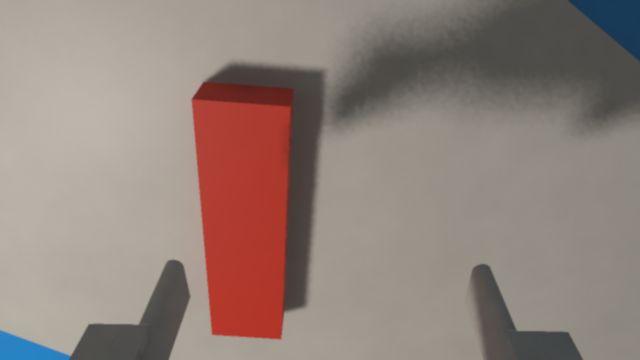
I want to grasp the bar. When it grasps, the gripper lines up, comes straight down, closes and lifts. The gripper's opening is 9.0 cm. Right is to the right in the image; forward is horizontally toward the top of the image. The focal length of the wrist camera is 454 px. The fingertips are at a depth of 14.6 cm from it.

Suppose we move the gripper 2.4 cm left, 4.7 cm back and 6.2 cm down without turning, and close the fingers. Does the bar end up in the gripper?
Yes.

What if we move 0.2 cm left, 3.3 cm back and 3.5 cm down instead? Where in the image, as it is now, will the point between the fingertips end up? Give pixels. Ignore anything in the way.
(322, 279)

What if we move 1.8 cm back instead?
(326, 321)
